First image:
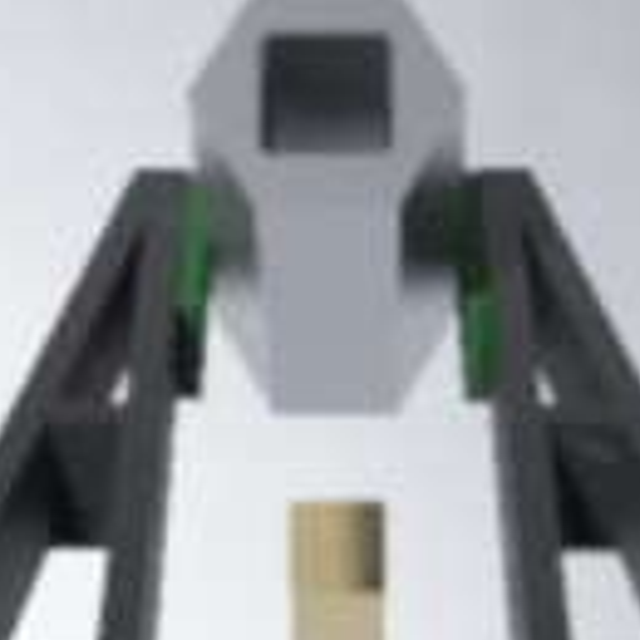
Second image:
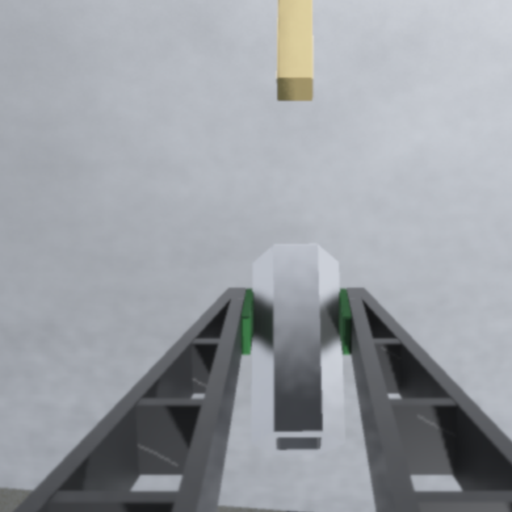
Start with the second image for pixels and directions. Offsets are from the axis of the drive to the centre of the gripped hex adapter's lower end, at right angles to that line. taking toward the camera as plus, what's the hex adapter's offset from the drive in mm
-4.4 mm

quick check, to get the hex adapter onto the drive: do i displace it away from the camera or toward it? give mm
toward the camera, 4.4 mm

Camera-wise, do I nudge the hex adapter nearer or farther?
nearer
